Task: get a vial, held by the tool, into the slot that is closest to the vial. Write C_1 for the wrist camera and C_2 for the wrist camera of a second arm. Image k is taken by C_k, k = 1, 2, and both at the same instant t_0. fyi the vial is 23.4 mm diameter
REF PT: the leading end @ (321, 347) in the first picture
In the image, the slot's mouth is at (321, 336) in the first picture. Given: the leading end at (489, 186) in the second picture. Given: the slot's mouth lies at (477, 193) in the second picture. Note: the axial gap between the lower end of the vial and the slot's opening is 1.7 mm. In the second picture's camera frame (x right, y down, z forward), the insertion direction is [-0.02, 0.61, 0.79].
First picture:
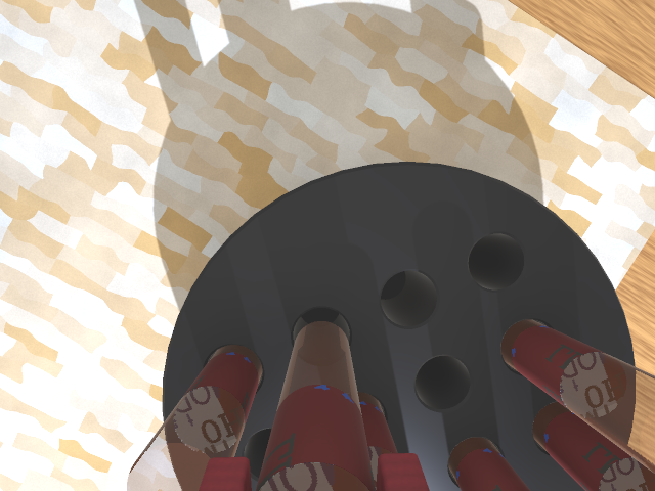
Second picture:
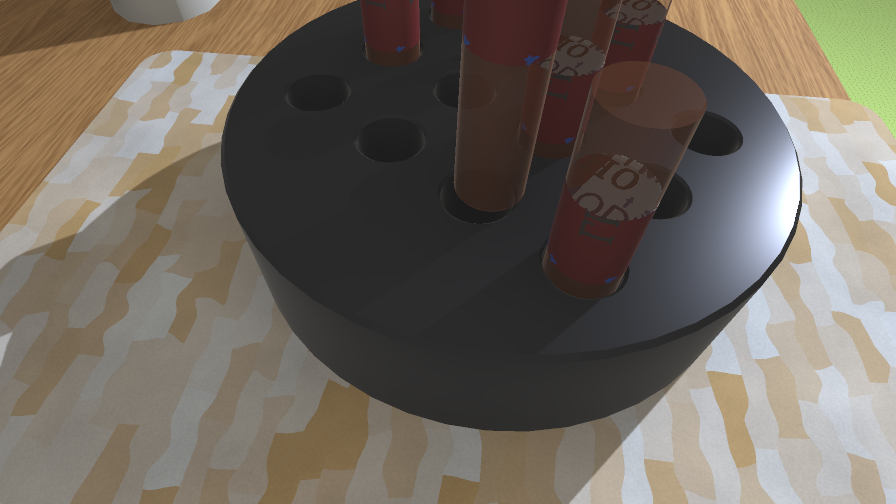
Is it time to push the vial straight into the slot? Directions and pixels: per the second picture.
Not yet. Tilt the vial's rear end 2.2° away from the viewer, pivoting on its leading end. Shift the vial 3.5 mm to the left and 2.1 mm toward the viewer. Then slide it straight in.
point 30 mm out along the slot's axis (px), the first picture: (323, 368)
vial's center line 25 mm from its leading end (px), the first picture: (320, 375)
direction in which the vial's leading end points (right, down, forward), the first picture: [0.01, -0.06, 1.00]
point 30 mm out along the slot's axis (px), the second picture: (484, 119)
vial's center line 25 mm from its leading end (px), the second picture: (497, 127)
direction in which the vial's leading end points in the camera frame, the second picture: [-0.03, 0.58, 0.81]
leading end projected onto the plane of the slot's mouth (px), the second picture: (488, 190)
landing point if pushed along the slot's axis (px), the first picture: (321, 345)
